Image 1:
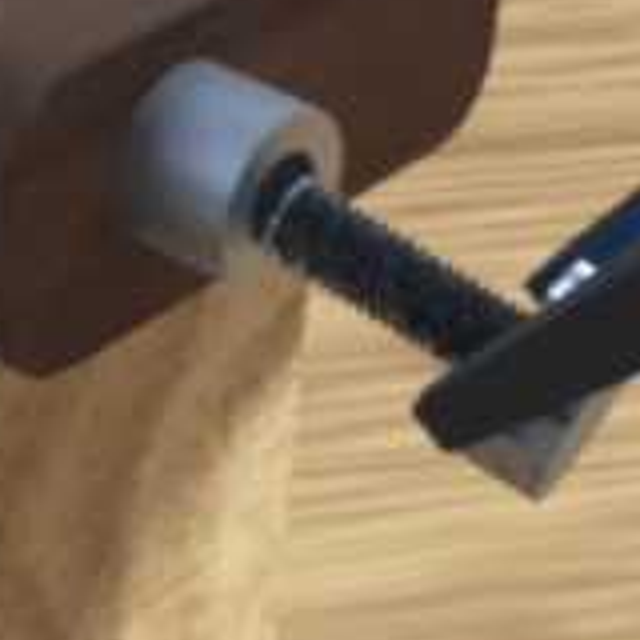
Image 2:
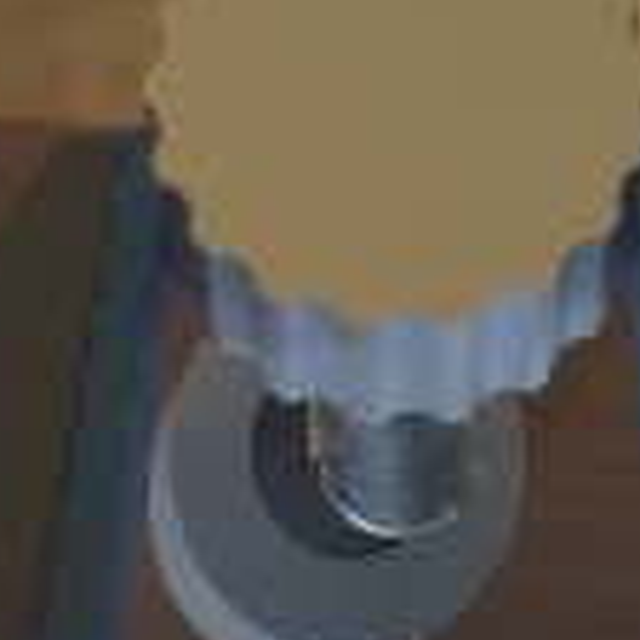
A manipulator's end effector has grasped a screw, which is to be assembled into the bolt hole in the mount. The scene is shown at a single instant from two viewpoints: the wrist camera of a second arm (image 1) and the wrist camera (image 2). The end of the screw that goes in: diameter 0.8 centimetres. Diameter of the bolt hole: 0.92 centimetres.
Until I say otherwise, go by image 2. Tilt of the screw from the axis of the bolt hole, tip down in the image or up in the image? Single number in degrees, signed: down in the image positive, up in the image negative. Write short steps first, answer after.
Tip at (399,451)
30 mm back along its center line: (399,94)
If it were straight, that would be at (534,310)
The difference has a component of 219.9 px up in the image
At about 28.48 px/mm, that's 219.9 / 28.48 = 7.7 mm
Its back end leans asin(7.7 / 30) = 15° that way, so its tip points down in the image
So: 15
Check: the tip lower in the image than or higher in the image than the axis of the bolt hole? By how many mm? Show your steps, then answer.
Tip at (399,451), bolt hole at (348,449)
Gap along the axis ≈ 1.9 mm
Pushed straight in, it lands at (393,458)
Its miss has a component of 8.4 px down in the image
Scale that way ≈ 23.95 px/mm
Offset = 8.4 / 23.95 = 0.4 mm
So: Lower, 0.4 mm
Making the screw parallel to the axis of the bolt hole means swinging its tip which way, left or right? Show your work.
Tip at (399,451)
30 mm back along its center line: (399,94)
If it were straight, that would be at (534,310)
The difference has a component of 124.8 px left
At about 26.82 px/mm, that's 124.8 / 26.82 = 4.7 mm
Its back end leans asin(4.7 / 30) = 9° that way, so its tip points right
So: Left
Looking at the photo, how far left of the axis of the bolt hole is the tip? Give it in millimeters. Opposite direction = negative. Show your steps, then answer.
Tip at (399,451), bolt hole at (348,449)
Gap along the axis ≈ 1.9 mm
Pushed straight in, it lands at (393,458)
Its miss has a component of 44.7 px right
Scale that way ≈ 21.42 px/mm
Offset = 44.7 / 21.42 = 2.1 mm
So: -2.1
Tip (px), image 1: (285,214)
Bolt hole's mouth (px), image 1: (283,201)
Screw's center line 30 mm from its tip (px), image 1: (586,399)
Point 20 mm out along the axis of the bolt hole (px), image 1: (474,289)
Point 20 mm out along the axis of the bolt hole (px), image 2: (421,363)
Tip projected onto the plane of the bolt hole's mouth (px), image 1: (268,206)
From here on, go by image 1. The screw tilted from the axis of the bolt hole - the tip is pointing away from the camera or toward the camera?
Toward
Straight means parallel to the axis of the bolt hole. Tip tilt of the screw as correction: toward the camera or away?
As correction, the tip should be tilted 16° away from the camera.
